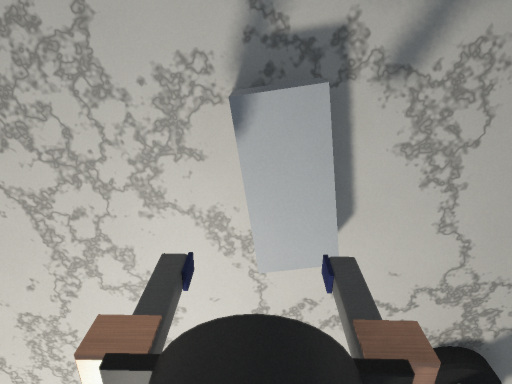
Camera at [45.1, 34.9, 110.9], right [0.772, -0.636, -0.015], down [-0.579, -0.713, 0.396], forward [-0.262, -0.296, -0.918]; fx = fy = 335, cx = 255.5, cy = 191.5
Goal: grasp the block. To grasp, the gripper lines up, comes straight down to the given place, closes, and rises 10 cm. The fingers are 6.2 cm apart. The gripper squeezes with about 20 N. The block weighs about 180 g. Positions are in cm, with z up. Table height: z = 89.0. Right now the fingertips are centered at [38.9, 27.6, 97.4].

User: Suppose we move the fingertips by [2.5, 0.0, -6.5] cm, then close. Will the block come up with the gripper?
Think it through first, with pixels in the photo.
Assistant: Open fingertips: [240, 181] and [337, 182]
Their height above the table: 1.8 cm
Way in: clear.
The fingers overlap it by 1.2 cm from their tips.
Width at the pads: 5.6 cm
Once gripped, the pads press on it about 10° from head-on.
Weight: about 180 g
Center of mass: [287, 180], 0.1 cm horizontally from the middle of where it's gripped
The pads can hold that.
Answer: Yes.

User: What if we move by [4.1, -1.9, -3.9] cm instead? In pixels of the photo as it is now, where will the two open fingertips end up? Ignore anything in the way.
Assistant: [280, 206] and [388, 208]

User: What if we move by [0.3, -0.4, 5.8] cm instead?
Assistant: [175, 368] and [365, 373]

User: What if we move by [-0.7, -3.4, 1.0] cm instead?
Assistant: [227, 324] and [353, 326]

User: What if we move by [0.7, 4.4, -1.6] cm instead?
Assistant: [147, 175] and [275, 177]

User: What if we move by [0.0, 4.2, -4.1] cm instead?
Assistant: [155, 169] and [266, 171]

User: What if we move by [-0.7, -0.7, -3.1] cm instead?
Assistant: [204, 244] and [311, 246]

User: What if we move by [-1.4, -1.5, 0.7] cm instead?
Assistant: [191, 304] and [317, 306]

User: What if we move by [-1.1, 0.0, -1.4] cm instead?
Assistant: [184, 255] and [300, 257]
